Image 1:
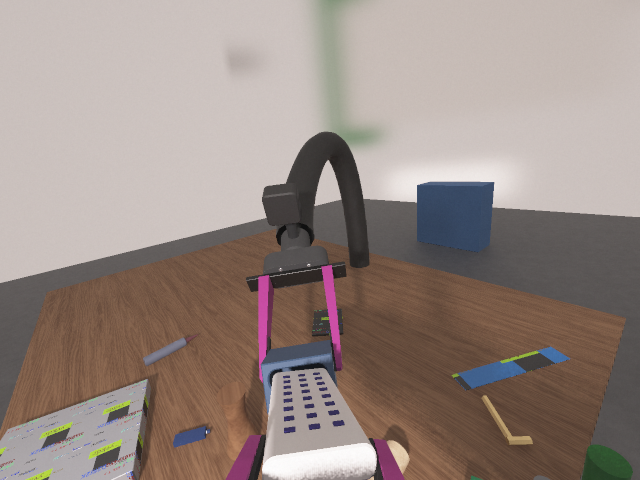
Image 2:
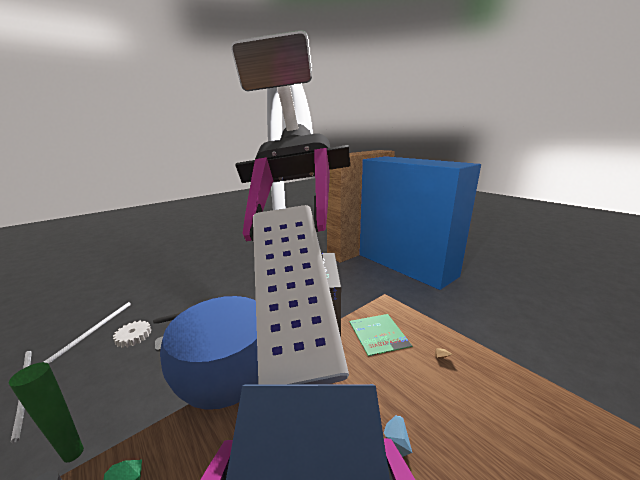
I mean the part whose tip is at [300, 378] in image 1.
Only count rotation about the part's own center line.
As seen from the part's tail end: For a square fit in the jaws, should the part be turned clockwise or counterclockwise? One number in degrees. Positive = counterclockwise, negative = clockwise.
-6

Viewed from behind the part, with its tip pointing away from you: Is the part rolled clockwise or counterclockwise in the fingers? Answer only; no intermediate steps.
Counterclockwise

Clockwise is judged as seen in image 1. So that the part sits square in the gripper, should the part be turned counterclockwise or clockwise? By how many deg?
Clockwise, 6 degrees

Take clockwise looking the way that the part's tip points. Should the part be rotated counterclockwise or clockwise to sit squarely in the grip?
Clockwise
